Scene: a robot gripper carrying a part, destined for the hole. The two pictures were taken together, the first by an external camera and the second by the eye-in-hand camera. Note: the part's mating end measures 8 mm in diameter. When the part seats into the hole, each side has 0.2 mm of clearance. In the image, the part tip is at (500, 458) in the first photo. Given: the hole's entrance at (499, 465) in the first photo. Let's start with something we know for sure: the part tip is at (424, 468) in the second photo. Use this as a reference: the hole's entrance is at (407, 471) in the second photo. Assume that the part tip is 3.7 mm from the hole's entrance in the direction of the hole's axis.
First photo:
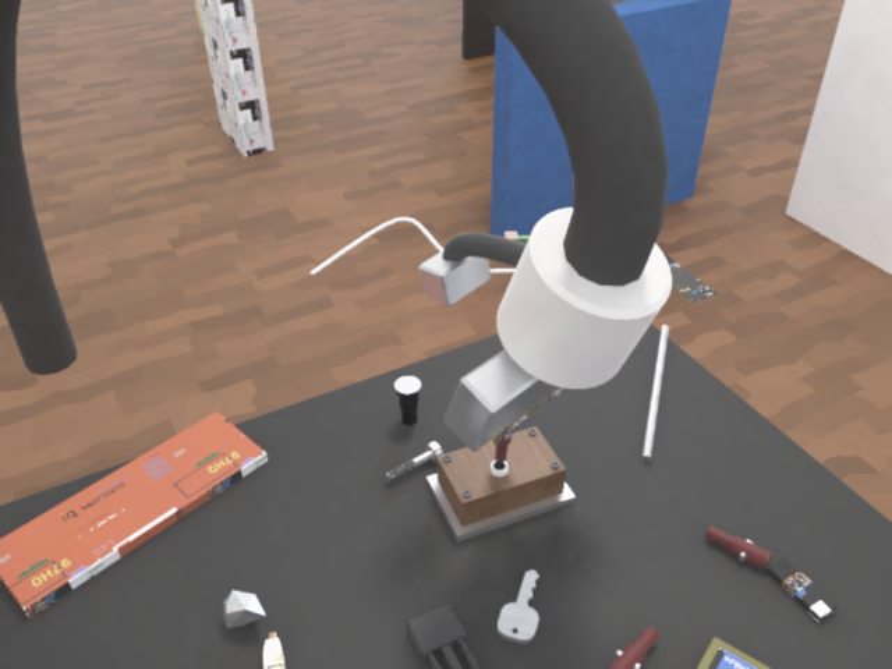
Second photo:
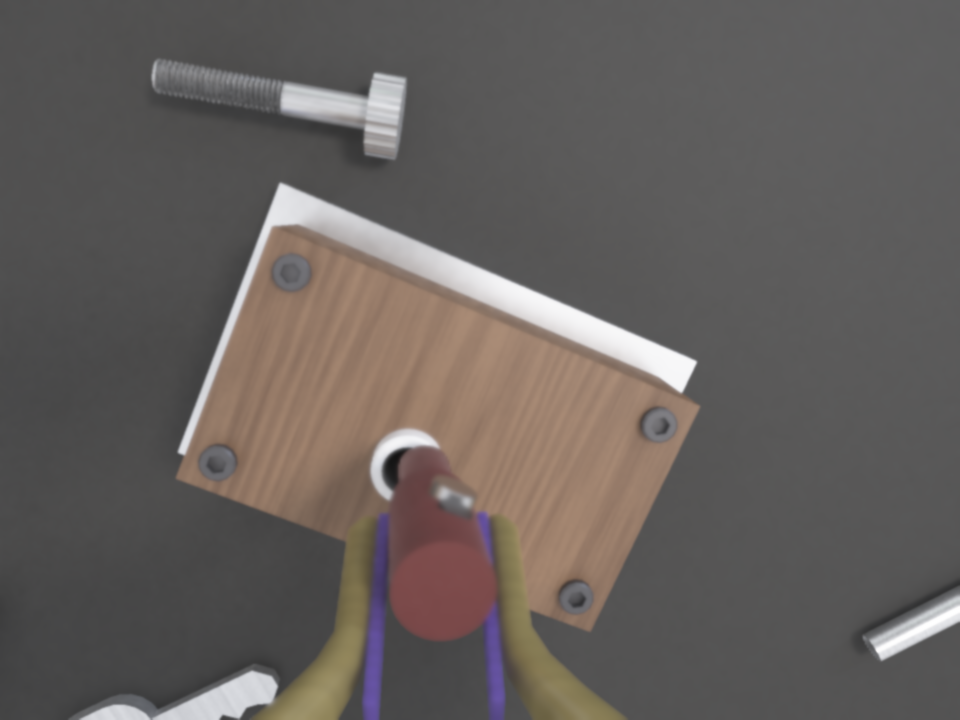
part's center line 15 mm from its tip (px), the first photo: (502, 441)

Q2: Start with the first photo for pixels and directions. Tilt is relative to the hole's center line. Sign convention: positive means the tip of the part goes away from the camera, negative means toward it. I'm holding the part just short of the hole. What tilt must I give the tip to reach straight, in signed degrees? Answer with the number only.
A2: 3
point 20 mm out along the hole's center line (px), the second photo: (402, 519)
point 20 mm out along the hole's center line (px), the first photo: (500, 444)
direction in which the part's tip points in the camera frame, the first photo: [-0.04, 0.81, 0.58]

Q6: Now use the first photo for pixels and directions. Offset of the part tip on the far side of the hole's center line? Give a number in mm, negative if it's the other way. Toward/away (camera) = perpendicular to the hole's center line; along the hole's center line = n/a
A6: 3.3

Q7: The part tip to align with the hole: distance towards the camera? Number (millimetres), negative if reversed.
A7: 3.3
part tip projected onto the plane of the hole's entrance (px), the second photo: (424, 460)
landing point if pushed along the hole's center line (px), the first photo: (500, 462)
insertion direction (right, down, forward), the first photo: [0.01, 0.79, 0.62]
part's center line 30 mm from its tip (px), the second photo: (437, 551)
